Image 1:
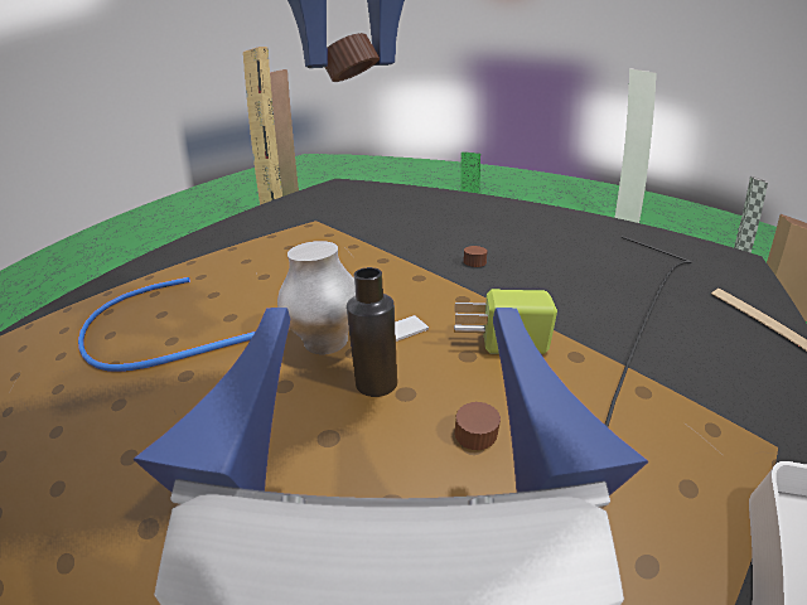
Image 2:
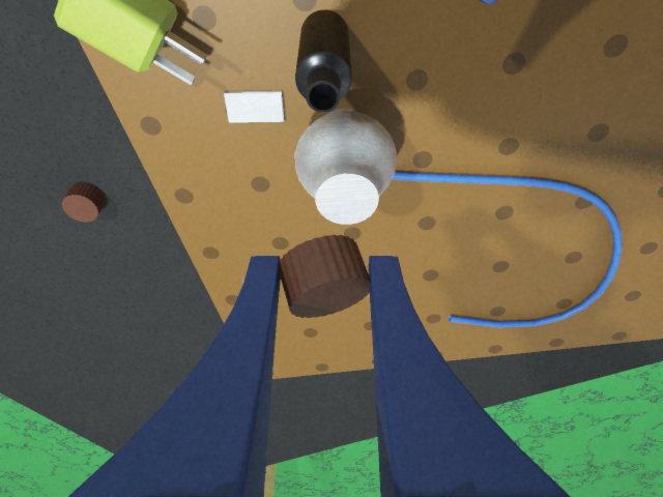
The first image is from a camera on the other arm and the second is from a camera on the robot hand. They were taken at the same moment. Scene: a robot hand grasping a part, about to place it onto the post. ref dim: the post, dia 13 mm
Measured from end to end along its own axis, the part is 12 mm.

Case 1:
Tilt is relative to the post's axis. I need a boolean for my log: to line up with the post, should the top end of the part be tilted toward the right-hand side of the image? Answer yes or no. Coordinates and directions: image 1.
yes

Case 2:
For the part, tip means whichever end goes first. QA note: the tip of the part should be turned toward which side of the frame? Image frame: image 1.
Left

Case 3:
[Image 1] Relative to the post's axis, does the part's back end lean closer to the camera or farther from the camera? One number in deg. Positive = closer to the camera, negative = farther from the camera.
-11

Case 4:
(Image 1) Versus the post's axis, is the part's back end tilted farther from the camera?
Yes

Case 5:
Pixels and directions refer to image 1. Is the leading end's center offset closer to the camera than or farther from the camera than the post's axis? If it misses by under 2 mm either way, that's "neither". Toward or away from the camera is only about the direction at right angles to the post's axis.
neither

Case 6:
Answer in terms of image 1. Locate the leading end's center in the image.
(355, 69)

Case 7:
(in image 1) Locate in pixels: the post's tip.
(367, 273)

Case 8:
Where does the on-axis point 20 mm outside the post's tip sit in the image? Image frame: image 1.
(364, 231)

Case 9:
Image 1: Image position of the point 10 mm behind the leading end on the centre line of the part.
(344, 49)

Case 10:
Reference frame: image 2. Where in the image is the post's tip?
(322, 97)

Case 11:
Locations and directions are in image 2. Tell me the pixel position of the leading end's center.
(318, 257)

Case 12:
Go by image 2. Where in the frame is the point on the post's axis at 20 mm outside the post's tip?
(322, 123)

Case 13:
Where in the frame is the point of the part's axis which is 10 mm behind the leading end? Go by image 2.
(329, 293)

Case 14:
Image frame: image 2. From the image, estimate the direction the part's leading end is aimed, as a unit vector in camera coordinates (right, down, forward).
[-0.29, -0.84, 0.45]

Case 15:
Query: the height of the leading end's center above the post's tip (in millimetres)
89.0 mm

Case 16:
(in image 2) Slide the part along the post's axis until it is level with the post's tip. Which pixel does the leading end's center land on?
(322, 96)

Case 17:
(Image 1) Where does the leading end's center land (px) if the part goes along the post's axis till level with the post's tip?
(368, 273)
